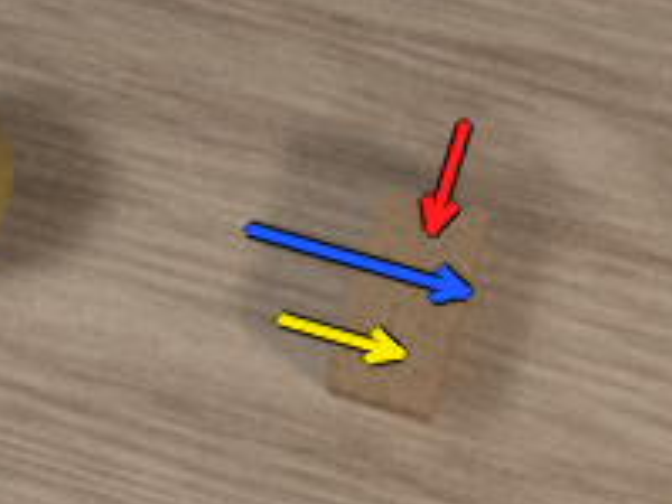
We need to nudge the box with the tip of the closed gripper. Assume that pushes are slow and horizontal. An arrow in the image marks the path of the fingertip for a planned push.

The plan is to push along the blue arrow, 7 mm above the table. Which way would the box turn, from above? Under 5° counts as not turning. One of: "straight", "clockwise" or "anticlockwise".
clockwise
